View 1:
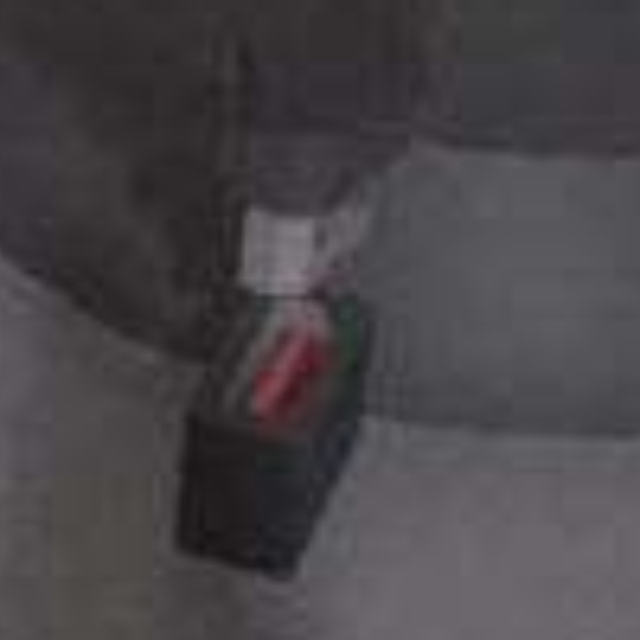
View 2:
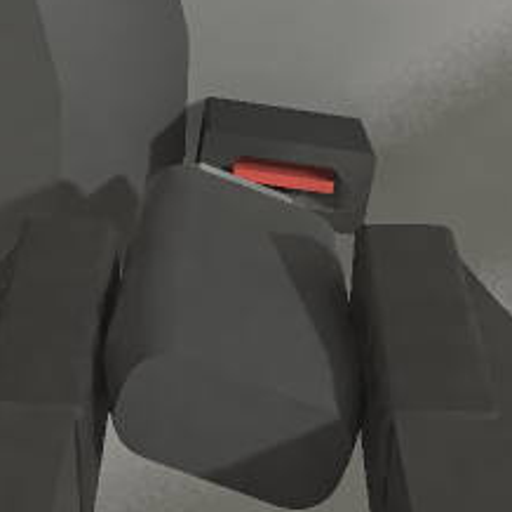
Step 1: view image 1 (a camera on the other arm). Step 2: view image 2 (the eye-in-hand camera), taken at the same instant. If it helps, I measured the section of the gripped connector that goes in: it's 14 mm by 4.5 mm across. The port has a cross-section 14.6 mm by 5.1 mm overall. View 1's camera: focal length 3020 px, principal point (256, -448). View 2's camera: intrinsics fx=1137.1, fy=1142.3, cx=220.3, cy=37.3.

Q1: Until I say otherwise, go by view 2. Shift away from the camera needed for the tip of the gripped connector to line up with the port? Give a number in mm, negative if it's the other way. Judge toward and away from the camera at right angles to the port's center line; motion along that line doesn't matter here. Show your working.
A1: View 2: tip at (236, 196), port at (284, 183)
View 1: tip at (311, 254), port at (283, 357)
Let g be the gap along the axis, d the offset away from view 2's camera, and s the offset to the right in view 2
s ≈ -5.3 mm
In view 2 it looks 0.6 mm out along the axis: 0.37 g + 0.93 d + 0.05 s = 0.6
In view 1 it looks 7.9 mm out along the axis: 0.8 g - 0.01 d - 0.6 s = 7.9
Solving: g = 5.9 mm, d = -1.4 mm
So: 1.4
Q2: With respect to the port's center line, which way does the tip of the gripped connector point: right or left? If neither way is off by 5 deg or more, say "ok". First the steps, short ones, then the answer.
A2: Tip at (236, 196)
30 mm back along its center line: (234, 338)
If it were straight, that would be at (244, 340)
The difference has a component of 9.3 px left
At about 12.55 px/mm, that's 9.3 / 12.55 = 0.7 mm
Its tail end leans asin(0.7 / 30) = 1° that way, so its tip points right
So: ok
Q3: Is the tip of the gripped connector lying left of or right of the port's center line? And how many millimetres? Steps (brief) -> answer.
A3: Tip at (236, 196), port at (284, 183)
Gap along the axis ≈ 5.9 mm
Pushed straight in, it lands at (235, 176)
Its miss has a component of 47.6 px left
Scale that way ≈ 9.06 px/mm
Offset = 47.6 / 9.06 = 5.3 mm
So: 5.3 mm left
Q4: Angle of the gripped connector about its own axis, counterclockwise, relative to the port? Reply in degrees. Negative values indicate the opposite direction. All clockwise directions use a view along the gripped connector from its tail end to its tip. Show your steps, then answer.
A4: Across its tip, its midline runs from (174, 173) to (298, 220)
Matched to the port, that would run from (170, 186) to (302, 207)
So it's rolled about 13° clockwise
So: -13
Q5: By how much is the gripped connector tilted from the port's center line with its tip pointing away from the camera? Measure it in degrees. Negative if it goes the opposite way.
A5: 0
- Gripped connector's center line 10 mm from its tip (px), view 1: (324, 143)
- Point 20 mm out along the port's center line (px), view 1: (306, 136)
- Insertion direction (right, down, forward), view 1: [-0.08, 0.92, 0.38]
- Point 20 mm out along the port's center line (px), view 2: (297, 262)
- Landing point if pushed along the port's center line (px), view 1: (304, 317)
